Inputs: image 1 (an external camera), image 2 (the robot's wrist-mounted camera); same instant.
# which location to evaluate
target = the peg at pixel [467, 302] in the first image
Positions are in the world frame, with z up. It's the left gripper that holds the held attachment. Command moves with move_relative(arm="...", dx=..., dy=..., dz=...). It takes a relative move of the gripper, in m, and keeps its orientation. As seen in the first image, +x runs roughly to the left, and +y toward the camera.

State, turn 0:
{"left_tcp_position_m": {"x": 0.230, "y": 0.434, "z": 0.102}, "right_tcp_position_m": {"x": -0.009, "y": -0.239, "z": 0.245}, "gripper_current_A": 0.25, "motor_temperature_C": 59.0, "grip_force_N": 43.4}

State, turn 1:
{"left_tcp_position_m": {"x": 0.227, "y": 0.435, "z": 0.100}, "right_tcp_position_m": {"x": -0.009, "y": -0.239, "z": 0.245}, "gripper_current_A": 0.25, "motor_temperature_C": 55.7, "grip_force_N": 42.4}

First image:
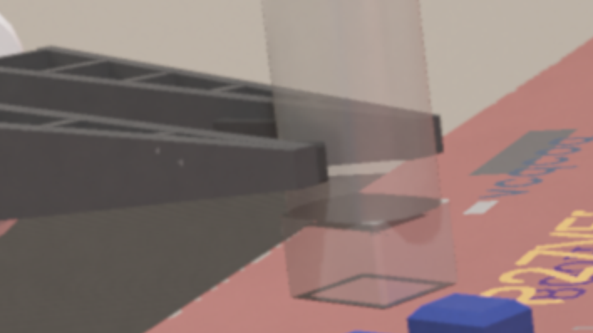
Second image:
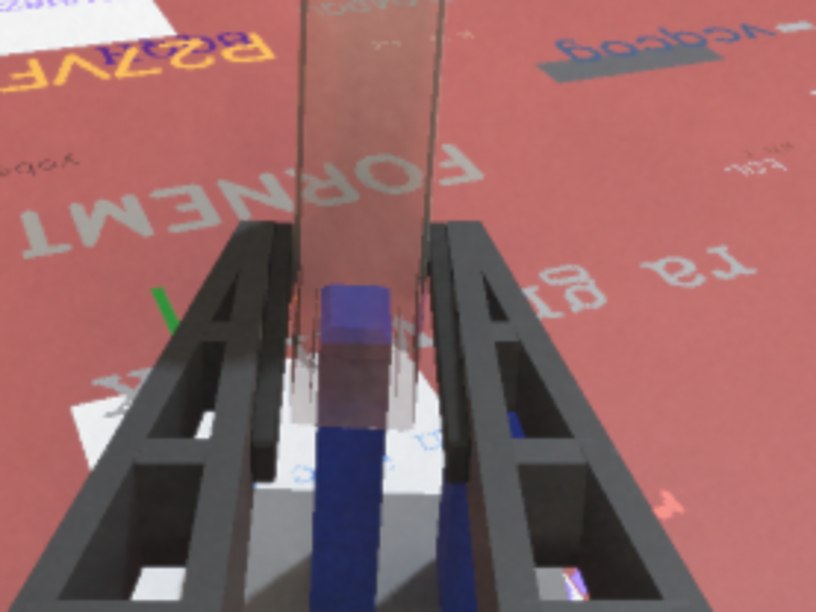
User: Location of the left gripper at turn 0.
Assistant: {"x": 0.230, "y": 0.434, "z": 0.102}
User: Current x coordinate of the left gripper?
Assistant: 0.227
